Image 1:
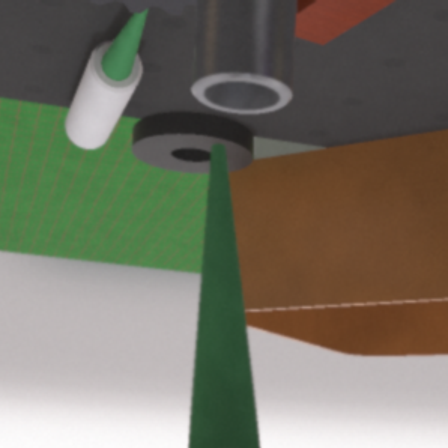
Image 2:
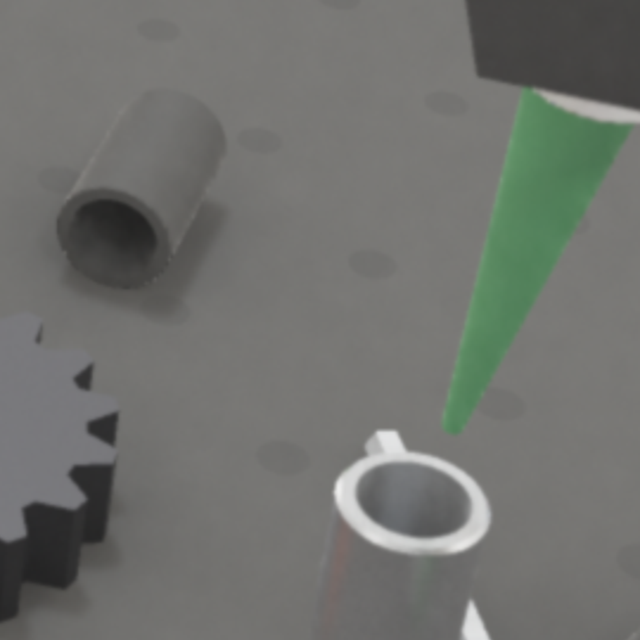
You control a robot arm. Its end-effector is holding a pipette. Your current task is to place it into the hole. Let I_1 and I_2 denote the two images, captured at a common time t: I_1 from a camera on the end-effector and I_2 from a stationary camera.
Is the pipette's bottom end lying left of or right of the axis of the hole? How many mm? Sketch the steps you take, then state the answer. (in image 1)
Tip at [218, 147], hole at [241, 96]
Gap along the axis ≈ 7.3 mm
Pushed straight in, it lands at [221, 94]
Its miss has a component of 20.6 px left
Scale that way ≈ 7.37 px/mm
Offset = 20.6 / 7.37 = 2.8 mm
Answer: 2.8 mm left
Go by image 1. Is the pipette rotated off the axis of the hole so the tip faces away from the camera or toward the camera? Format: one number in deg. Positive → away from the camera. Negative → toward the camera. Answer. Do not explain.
10
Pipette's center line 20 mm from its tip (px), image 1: [221, 286]
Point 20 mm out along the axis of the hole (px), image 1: [233, 242]
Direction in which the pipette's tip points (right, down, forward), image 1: [-0.03, -0.98, 0.21]
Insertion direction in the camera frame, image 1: [0.05, -1.00, 0.03]
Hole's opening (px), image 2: [413, 499]
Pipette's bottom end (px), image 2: [452, 426]
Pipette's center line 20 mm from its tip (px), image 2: [513, 269]
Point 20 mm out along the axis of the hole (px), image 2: [453, 318]
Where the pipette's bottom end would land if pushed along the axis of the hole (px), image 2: [438, 489]
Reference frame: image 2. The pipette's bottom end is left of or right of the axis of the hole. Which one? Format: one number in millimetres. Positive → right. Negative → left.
1.9
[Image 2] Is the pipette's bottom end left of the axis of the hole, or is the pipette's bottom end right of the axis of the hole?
Right
